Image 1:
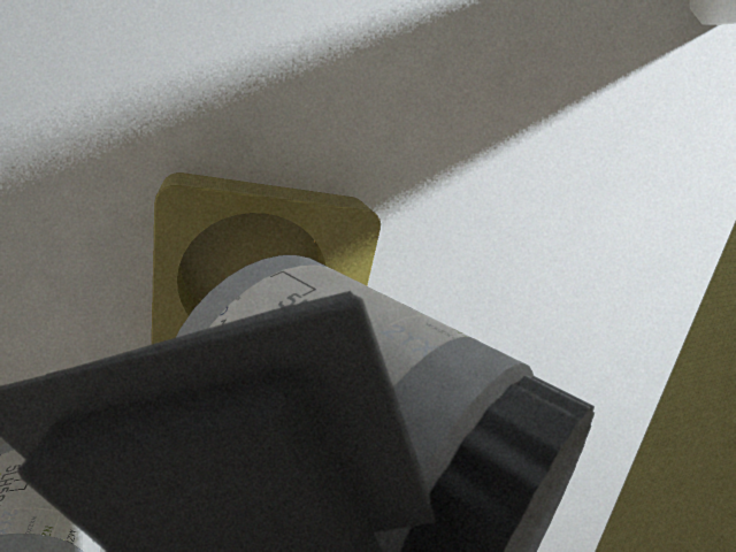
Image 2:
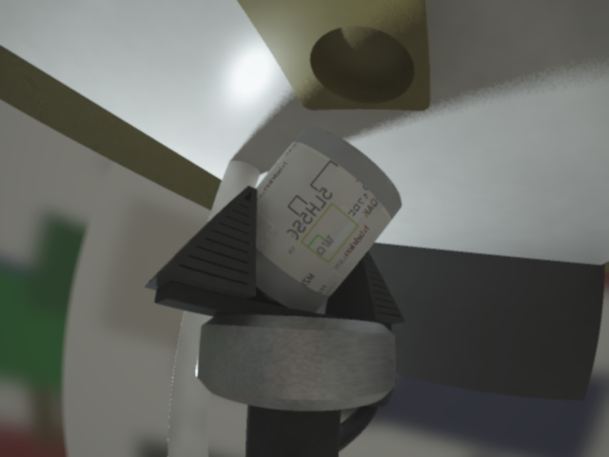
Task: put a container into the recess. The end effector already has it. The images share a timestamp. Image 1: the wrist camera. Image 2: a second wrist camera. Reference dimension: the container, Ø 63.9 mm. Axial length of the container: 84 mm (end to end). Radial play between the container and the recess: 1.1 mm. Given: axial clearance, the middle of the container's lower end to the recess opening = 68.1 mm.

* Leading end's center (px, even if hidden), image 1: [265, 352]
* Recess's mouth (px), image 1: [256, 283]
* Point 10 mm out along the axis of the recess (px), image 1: [258, 292]
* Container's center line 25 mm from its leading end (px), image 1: [319, 393]
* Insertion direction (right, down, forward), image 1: [-0.31, -0.41, 0.86]
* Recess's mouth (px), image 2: [361, 69]
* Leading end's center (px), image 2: [353, 167]
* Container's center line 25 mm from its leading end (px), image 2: [323, 204]
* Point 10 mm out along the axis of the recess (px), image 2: [359, 79]
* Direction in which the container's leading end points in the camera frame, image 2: [0.63, -0.78, -0.06]
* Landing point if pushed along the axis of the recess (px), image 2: [369, 78]
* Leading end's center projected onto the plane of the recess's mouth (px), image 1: [249, 265]
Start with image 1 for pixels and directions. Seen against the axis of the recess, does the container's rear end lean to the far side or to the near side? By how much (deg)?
5° to the far side
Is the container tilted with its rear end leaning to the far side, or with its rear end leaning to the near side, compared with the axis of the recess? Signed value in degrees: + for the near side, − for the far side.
-5
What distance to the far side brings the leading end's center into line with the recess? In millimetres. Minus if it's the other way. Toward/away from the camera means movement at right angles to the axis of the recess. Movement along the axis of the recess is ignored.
9.2
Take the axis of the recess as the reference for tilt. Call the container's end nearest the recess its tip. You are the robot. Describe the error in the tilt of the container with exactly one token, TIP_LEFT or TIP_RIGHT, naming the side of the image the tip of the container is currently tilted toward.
TIP_LEFT
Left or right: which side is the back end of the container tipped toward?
Right
